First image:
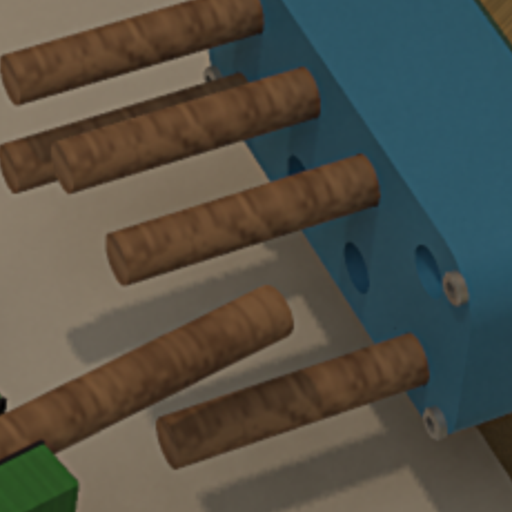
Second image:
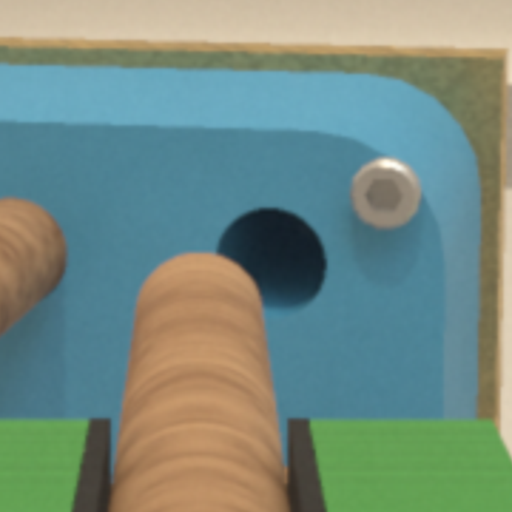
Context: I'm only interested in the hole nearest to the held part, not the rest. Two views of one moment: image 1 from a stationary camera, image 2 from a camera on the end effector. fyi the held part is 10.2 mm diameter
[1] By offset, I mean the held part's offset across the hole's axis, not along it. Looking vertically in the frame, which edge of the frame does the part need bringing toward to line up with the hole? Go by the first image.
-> The bottom edge

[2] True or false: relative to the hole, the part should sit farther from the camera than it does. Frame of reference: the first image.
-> True

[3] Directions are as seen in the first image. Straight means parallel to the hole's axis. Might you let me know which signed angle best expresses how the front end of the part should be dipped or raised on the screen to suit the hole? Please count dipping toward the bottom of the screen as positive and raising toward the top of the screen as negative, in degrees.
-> +7.3°

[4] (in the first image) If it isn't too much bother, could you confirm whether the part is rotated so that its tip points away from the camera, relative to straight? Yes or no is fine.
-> Yes

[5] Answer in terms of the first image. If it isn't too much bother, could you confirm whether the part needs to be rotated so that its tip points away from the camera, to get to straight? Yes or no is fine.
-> No

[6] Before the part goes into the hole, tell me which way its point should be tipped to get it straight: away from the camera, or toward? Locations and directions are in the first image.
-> Toward
